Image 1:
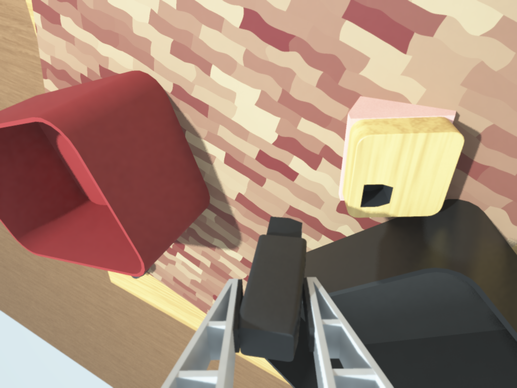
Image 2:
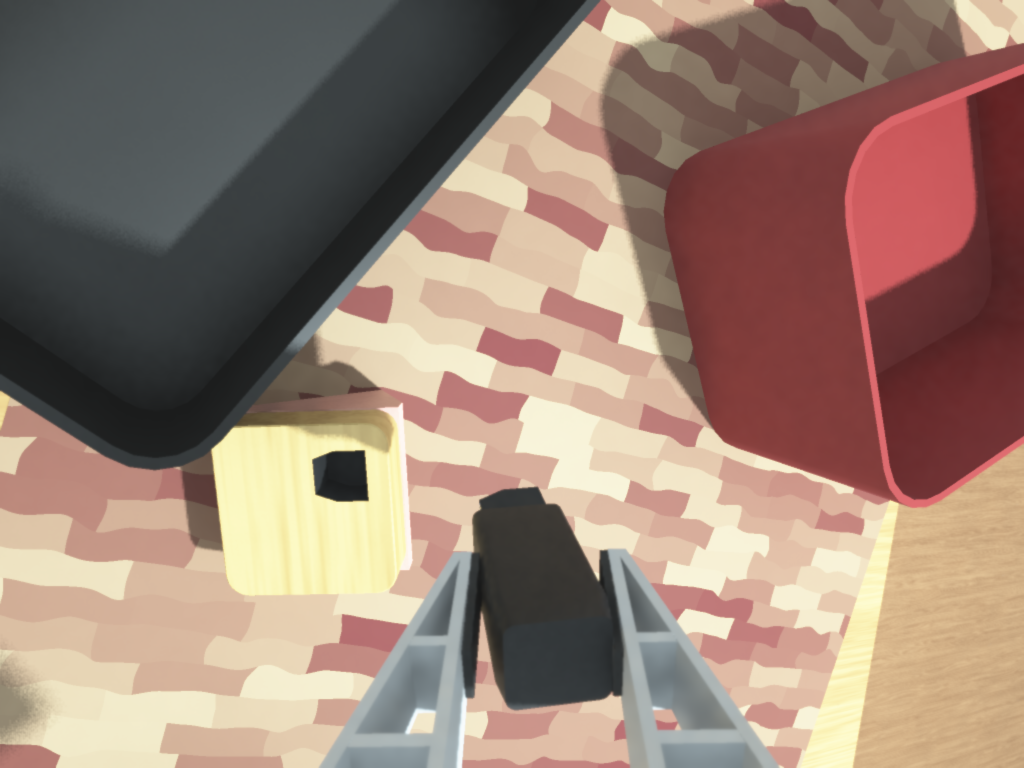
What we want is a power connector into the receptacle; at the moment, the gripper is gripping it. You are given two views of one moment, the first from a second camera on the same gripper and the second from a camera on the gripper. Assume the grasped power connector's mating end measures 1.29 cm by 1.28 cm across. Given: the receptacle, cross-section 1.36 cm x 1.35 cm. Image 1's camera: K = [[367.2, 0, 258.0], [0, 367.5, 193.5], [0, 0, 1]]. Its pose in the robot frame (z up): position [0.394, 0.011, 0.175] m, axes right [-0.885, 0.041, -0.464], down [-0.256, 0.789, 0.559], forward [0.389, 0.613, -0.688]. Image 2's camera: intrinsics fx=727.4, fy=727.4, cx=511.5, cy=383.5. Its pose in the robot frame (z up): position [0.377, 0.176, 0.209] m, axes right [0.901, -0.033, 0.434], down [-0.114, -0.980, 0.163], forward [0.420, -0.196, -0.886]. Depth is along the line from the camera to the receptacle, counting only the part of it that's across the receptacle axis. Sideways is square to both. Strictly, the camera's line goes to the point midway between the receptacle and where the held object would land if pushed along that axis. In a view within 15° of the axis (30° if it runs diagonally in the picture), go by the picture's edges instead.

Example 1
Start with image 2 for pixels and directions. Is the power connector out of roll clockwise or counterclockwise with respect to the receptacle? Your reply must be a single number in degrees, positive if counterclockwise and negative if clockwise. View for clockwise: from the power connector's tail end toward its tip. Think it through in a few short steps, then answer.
Across its tip, its midline runs from (479, 518) to (538, 513)
Matched to the receptacle, that would run from (479, 518) to (538, 513)
So it's rolled about 0°
=> 0

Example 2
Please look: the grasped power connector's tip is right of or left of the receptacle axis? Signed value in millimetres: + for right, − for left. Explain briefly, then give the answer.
Tip at (509, 515), receptacle at (340, 476)
Gap along the axis ≈ 23.4 mm
Pushed straight in, it lands at (512, 480)
Its miss has a component of 159.2 px right
Scale that way ≈ 4.0 px/mm
Offset = 159.2 / 4.0 = 39.8 mm
=> 39.8
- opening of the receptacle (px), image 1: (376, 195)
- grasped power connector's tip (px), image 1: (286, 229)
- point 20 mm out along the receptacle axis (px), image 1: (388, 225)
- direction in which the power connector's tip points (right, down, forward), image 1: [0.18, -0.57, 0.80]
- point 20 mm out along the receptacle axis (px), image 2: (317, 505)
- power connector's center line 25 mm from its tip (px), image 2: (527, 571)
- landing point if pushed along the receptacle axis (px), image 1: (283, 194)
